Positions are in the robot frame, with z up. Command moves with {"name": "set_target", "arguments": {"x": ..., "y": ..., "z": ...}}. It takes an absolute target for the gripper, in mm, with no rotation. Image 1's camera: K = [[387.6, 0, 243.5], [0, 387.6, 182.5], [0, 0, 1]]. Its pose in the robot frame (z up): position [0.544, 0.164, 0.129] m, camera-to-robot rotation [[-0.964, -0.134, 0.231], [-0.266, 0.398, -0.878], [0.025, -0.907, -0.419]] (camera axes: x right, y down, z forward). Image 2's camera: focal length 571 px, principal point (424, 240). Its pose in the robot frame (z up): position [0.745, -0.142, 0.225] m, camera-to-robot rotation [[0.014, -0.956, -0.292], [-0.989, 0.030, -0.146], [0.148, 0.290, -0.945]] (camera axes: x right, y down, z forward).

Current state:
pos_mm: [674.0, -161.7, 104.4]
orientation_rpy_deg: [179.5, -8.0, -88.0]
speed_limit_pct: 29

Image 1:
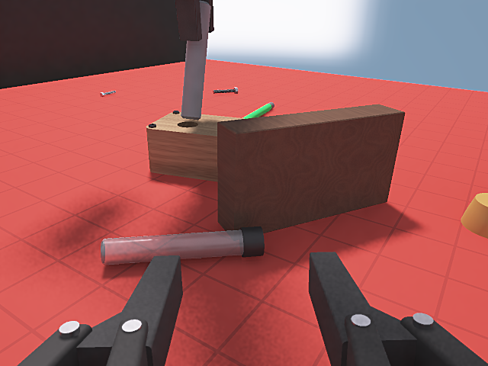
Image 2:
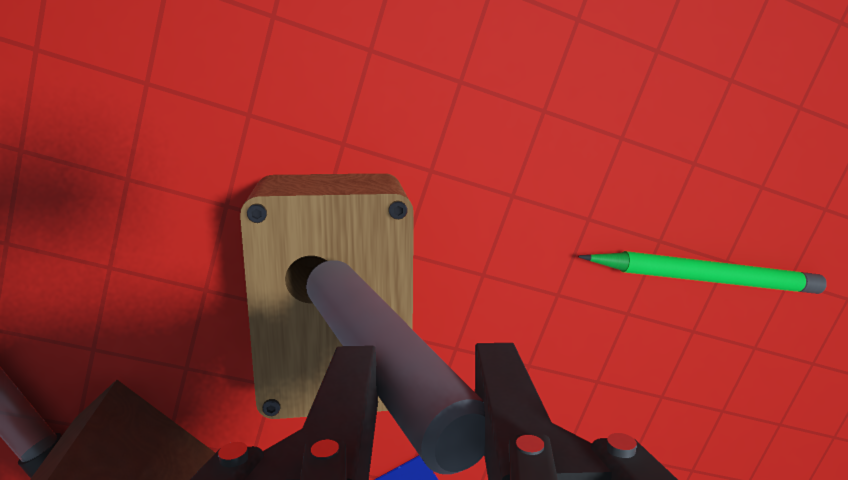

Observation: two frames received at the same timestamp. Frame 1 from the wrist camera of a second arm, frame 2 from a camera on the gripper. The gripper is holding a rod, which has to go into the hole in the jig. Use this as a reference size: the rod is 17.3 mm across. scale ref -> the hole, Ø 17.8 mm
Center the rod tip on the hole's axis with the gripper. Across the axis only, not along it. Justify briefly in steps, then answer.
Now at [674.0, -161.7, 104.4]
Move by [0.1, 6.4, 0.0]
x: 674.0 + 0.1 = 674.1
y: -161.7 + 6.4 = -155.3
z: 104.4 + 0.0 = 104.4
=> {"name": "set_target", "arguments": {"x": 674.1, "y": -155.3, "z": 104.4}}
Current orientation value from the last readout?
[179.5, -8.0, -88.0]
